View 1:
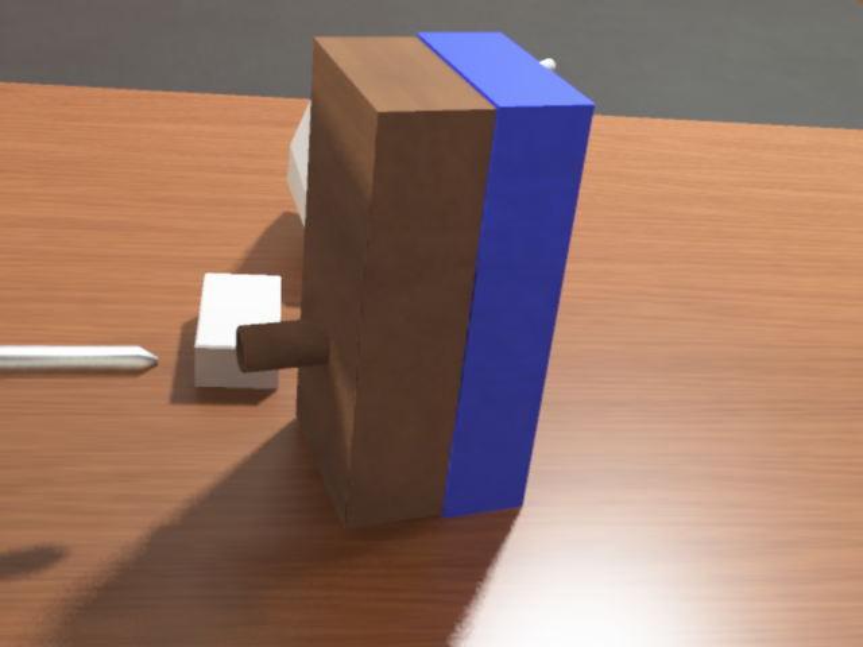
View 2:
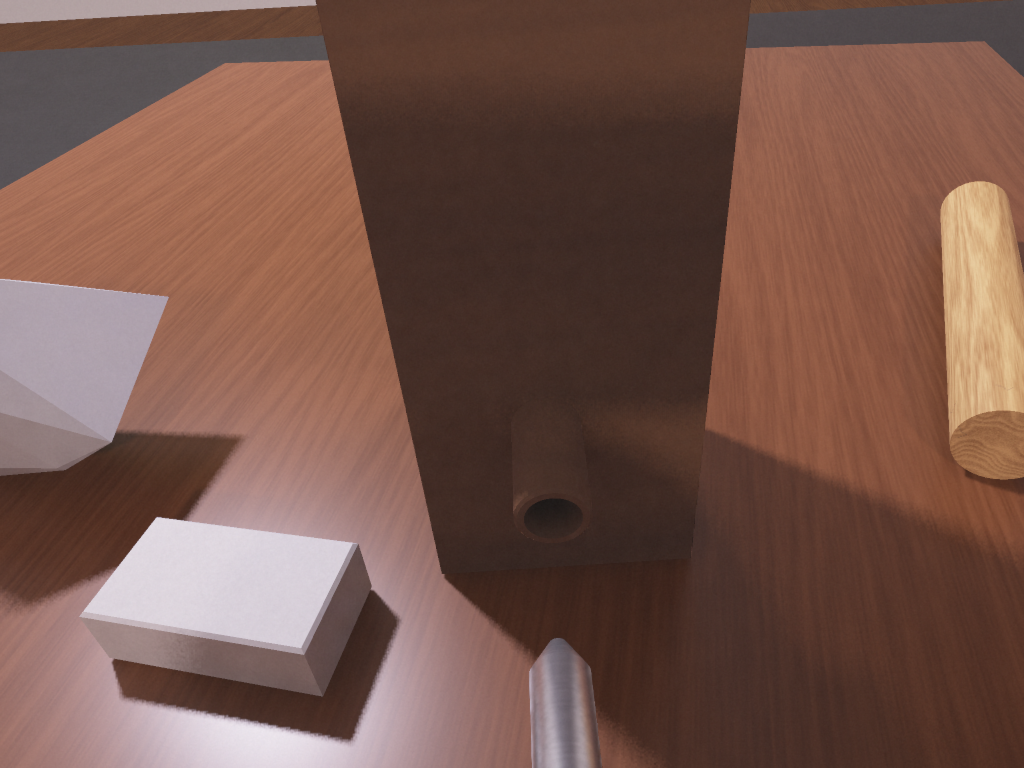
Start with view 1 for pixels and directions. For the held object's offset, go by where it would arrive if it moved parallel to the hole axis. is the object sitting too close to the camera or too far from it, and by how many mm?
too far from the camera, 1.3 mm
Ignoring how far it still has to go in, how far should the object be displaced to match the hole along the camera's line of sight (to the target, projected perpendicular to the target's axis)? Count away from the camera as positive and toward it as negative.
-1.3 mm
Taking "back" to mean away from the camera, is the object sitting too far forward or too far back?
too far back
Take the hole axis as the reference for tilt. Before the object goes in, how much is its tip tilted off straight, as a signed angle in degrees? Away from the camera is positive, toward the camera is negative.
+4°
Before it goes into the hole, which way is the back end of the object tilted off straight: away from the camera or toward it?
The back end is tilted 4° toward the camera.
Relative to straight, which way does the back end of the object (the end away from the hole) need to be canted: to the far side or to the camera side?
Far side
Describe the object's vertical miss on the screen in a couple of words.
Too far down
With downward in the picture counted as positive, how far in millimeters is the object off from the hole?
+0.9 mm
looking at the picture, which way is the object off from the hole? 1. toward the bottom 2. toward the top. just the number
1
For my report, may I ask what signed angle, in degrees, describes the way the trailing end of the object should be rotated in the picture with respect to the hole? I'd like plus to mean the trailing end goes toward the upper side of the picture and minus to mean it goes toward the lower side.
-5°
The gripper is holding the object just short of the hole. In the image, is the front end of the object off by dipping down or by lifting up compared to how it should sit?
down
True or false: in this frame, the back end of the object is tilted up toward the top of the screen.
True
